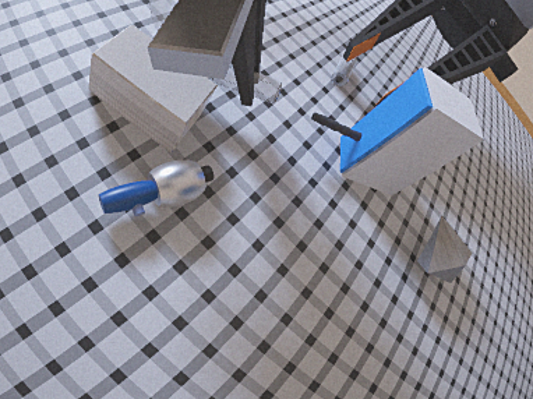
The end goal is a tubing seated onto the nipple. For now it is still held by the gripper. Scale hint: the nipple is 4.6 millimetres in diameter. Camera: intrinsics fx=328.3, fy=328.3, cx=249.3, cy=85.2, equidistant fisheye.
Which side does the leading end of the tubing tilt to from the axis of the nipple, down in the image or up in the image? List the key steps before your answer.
Leading end at [278, 92]
20 mm back along its center line: [231, 76]
If it were straight, that would be at [234, 71]
The difference has a component of 5.0 px down in the image
At about 2.5 px/mm, that's 5.0 / 2.5 = 2.0 mm
Its rear end leans asin(2.0 / 20) = 6° that way, so its leading end points up in the image
Final answer: Up
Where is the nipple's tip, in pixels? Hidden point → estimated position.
[313, 115]
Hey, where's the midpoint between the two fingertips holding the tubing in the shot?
[250, 91]
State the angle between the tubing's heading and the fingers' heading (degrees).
74°
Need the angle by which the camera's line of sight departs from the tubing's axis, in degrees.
82°
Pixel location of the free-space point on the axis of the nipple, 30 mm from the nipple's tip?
[252, 87]
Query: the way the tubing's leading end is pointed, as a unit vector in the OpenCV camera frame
[0.94, 0.33, 0.06]
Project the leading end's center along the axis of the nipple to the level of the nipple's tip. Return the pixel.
[318, 111]
